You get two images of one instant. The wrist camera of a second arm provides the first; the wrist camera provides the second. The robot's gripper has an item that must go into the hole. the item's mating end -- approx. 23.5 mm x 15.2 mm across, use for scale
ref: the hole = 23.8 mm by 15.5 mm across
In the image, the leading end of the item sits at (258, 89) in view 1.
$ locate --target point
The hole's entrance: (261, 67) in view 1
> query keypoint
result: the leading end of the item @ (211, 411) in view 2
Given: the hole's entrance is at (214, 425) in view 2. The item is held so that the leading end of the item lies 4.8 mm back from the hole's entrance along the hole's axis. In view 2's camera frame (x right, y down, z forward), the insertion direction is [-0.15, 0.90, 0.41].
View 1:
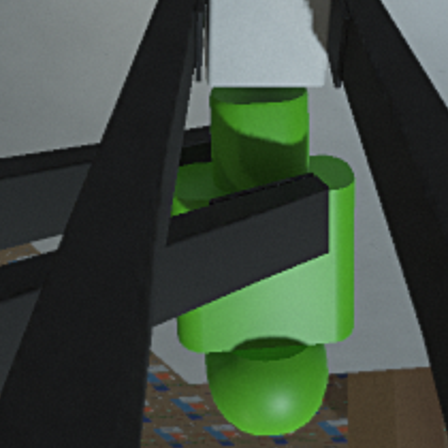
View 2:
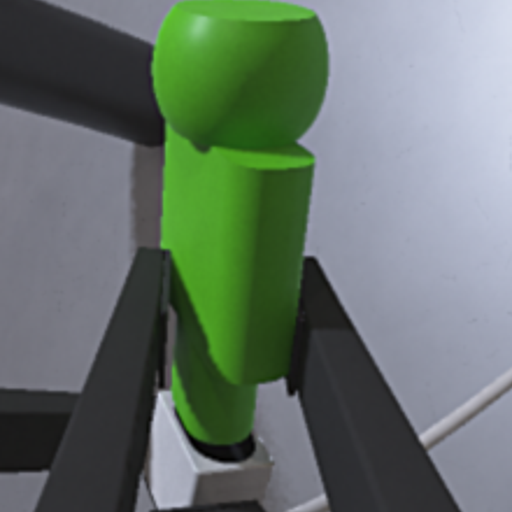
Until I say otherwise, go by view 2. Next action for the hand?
Swing the item's tail end 7 deg right, pivoting on its tip. Move the item 1 mm right and 2 mm farther from the camera. Then push it straight in.
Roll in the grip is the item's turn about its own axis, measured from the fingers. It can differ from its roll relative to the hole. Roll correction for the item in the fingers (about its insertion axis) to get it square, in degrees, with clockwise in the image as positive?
18°
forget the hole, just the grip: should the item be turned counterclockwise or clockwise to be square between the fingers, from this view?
clockwise
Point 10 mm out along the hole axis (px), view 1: (259, 104)
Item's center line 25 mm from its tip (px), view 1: (261, 184)
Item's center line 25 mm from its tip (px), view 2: (219, 311)
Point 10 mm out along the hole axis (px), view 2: (222, 389)
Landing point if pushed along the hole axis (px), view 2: (207, 428)
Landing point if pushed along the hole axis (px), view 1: (259, 71)
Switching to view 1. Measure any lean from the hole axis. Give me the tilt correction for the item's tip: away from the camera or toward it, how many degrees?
Toward the camera, 5°
